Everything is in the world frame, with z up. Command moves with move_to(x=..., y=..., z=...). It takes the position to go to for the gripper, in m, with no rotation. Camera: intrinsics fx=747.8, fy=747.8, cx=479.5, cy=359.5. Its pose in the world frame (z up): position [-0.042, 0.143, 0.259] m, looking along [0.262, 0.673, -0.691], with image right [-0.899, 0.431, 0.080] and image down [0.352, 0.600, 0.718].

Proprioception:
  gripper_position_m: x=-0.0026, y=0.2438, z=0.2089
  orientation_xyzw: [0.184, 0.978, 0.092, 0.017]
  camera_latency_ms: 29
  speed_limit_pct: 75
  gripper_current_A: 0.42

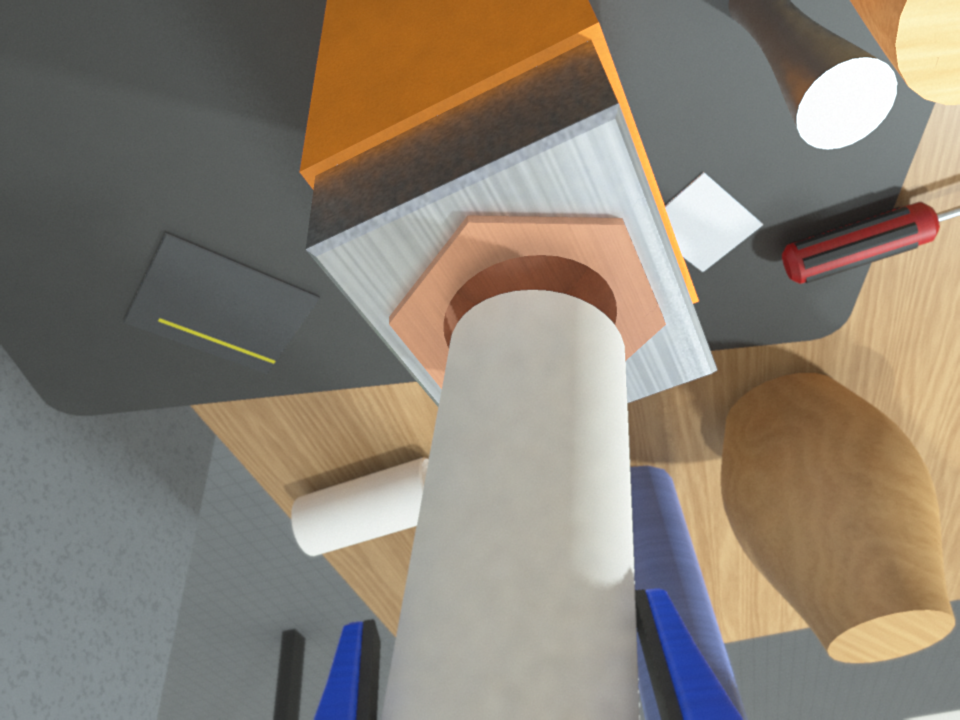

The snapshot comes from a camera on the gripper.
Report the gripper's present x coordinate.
-0.0026 m

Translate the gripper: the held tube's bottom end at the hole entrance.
move_to(x=-0.0028, y=0.2430, z=0.2005)

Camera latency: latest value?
29 ms
